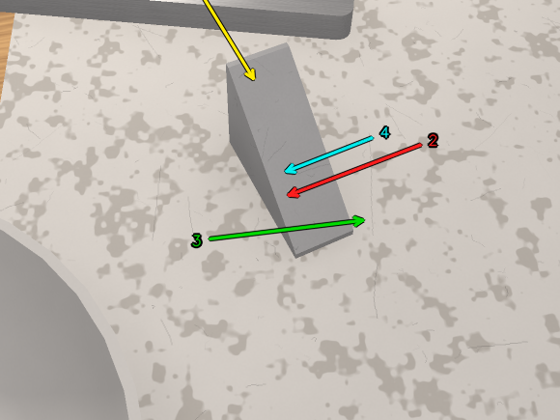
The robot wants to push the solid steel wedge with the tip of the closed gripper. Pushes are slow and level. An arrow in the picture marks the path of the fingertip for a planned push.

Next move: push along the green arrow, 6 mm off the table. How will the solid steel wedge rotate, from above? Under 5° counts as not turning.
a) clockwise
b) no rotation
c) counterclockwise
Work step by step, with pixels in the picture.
The push goes from (210, 238) to (362, 220).
In the picture, it goes mostly right.
The center of mass is at (280, 145). Projected to the push's height, it's at (279, 161).
The push's line passes below the center of mass.
Pushing right, below the center of mass, turns it counterclockwise.
Answer: c
